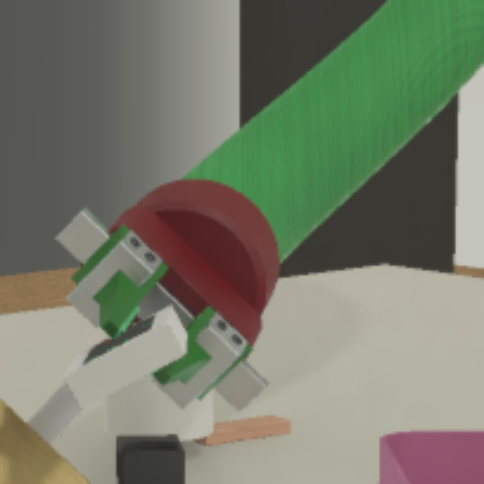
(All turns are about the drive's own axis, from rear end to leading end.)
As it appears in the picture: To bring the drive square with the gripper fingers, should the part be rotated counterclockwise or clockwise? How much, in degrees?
18° counterclockwise
